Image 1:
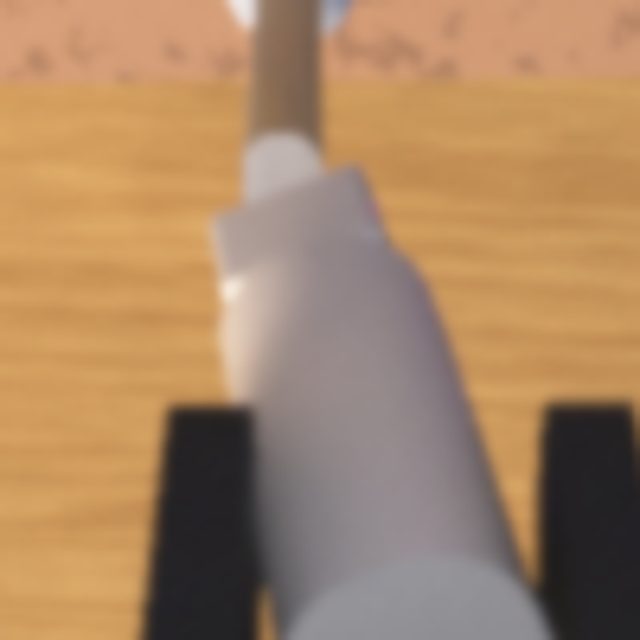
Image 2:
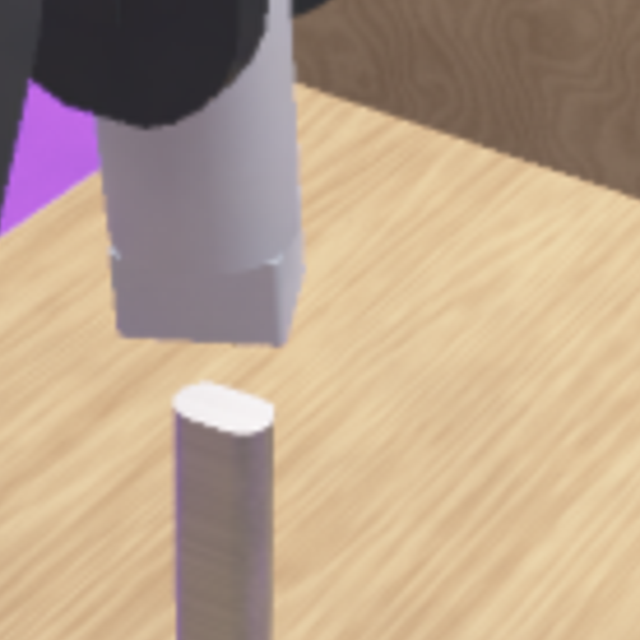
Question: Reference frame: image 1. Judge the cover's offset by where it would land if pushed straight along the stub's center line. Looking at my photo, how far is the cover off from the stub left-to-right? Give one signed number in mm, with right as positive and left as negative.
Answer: +2.4 mm
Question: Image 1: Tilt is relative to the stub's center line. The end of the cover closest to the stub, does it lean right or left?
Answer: It leans left.
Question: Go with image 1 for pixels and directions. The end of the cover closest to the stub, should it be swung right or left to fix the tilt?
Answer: It should be swung right.
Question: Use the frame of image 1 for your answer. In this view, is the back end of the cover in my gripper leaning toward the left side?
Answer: No
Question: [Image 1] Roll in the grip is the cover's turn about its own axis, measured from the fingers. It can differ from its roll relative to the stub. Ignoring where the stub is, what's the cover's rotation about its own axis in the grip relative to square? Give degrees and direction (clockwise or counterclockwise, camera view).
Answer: 19° counterclockwise
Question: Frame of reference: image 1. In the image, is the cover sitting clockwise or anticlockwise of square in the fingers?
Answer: anticlockwise
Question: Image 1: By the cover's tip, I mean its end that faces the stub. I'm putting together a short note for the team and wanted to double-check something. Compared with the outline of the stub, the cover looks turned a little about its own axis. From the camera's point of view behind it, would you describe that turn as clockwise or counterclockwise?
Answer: Counterclockwise
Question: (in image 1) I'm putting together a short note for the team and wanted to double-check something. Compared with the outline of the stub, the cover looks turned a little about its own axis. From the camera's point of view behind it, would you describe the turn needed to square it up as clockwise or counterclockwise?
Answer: Clockwise
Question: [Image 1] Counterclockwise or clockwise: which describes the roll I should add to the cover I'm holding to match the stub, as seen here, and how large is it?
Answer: Clockwise, 19°.
